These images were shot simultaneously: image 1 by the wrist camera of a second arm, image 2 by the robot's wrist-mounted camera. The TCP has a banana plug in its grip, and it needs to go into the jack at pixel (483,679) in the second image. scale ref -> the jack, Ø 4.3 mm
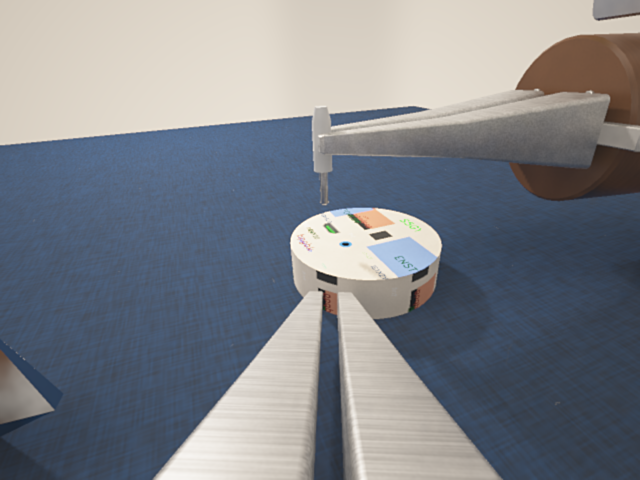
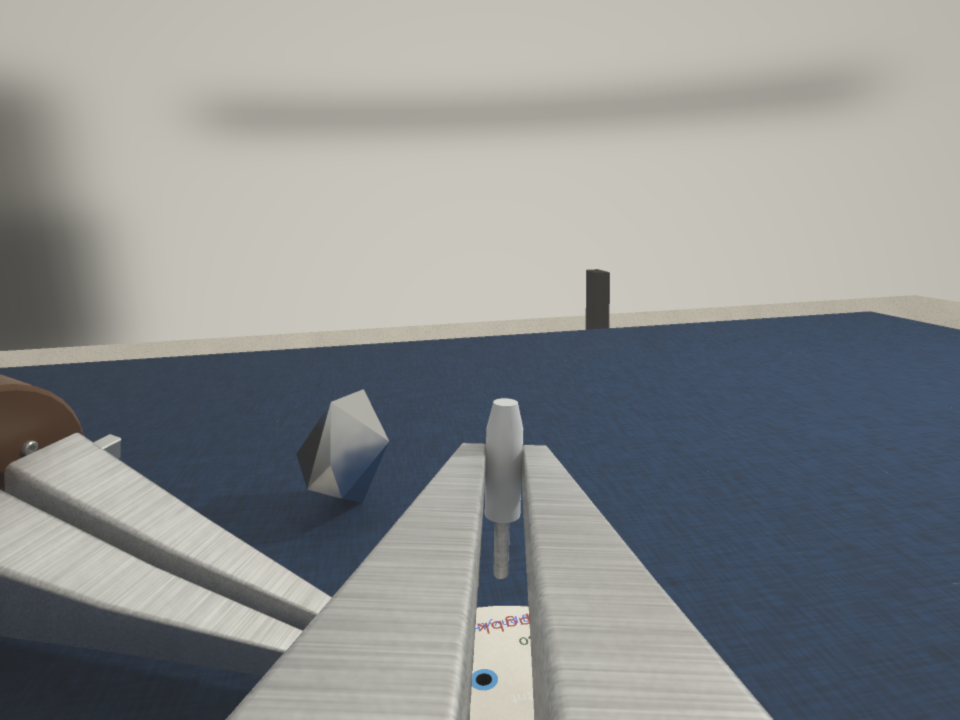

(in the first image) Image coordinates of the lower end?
(324, 203)
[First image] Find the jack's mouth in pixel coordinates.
(345, 244)
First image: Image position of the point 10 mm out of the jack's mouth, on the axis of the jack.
(345, 228)
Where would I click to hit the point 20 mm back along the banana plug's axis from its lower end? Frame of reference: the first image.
(323, 166)
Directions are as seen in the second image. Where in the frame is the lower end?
(500, 575)
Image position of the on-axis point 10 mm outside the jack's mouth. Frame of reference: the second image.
(482, 646)
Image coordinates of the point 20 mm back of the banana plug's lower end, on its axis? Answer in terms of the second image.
(502, 507)
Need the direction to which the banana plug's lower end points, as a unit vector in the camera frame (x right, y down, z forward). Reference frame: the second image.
[-0.02, 0.97, 0.23]
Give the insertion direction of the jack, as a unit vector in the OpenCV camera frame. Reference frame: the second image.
[0.03, 0.97, 0.23]
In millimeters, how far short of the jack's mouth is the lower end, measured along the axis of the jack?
23.1 mm
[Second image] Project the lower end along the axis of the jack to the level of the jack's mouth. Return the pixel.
(503, 651)
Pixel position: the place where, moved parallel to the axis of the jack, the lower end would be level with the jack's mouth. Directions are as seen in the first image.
(325, 242)
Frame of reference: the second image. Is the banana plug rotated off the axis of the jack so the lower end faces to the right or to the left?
left
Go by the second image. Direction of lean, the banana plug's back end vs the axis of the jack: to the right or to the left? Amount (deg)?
right, 3 degrees
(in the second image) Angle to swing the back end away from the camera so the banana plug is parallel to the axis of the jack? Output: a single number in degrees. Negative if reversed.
0
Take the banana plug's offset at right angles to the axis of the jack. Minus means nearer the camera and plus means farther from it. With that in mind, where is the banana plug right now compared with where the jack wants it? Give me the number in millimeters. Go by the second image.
+10.1 mm
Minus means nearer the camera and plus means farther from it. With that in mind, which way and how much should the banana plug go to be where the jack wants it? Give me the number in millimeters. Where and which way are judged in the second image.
-10.1 mm
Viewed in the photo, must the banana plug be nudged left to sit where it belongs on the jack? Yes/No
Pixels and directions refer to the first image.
No
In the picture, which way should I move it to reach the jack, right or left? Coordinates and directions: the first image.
right
